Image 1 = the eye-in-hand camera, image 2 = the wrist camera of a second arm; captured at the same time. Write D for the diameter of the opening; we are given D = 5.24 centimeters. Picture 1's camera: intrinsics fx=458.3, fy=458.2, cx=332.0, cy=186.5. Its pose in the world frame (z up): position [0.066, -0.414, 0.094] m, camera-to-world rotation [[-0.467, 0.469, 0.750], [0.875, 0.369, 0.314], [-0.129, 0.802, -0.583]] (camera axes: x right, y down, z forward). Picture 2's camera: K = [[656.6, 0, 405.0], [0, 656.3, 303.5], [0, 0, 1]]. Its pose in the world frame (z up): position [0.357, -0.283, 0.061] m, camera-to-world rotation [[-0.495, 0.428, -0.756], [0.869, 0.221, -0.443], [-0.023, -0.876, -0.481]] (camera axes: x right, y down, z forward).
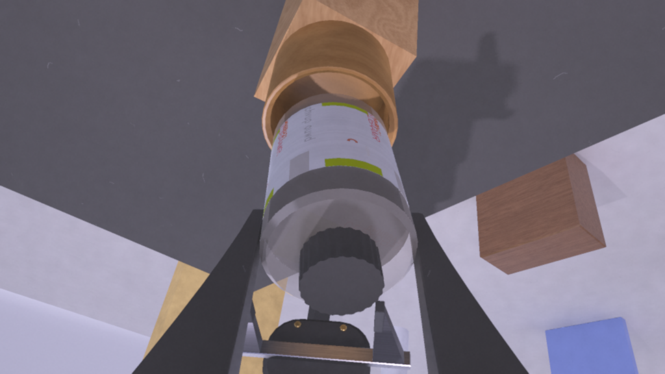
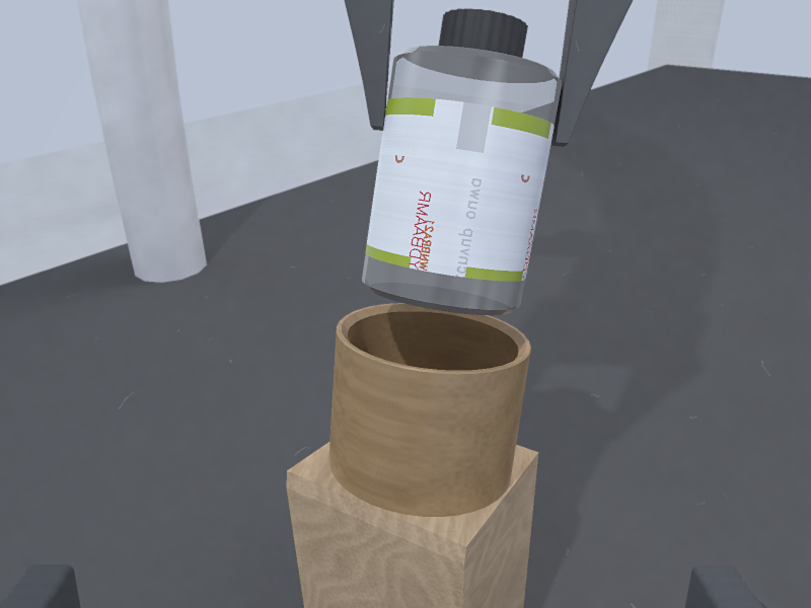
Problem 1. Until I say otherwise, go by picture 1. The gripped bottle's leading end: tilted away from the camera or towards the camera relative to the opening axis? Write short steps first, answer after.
If it were straight, the gripped bottle would be seen about 38° from end-on
It's seen about 30° from end-on
Its back end leans 38 - 30 = 8° towards the camera, so its leading end points away from the camera
Final answer: Away
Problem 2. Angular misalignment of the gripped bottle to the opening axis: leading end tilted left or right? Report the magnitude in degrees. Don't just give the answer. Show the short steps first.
Leading end at (330, 144)
50 mm back along its center line: (336, 220)
If it were straight, that would be at (326, 234)
The difference has a component of 9.1 px right
At about 2.99 px/mm, that's 9.1 / 2.99 = 3.0 mm
Its back end leans asin(3.0 / 50) = 3° that way, so its leading end points left
Final answer: 3° left
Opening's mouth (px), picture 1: (329, 128)
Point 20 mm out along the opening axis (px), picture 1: (328, 157)
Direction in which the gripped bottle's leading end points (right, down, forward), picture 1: [-0.04, -0.58, 0.82]
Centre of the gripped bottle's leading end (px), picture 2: (439, 297)
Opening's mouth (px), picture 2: (433, 332)
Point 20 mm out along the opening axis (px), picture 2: (440, 269)
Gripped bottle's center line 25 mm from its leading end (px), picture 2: (453, 214)
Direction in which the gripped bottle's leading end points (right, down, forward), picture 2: [-0.15, 0.97, 0.17]
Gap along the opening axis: 11.4 mm
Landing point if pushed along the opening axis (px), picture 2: (435, 333)
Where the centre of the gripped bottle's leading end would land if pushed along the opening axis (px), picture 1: (331, 128)
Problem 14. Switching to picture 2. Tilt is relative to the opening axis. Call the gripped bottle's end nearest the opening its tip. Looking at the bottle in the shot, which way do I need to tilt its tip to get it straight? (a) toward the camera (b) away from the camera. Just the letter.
b
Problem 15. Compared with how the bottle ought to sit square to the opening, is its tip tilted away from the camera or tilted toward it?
Toward it
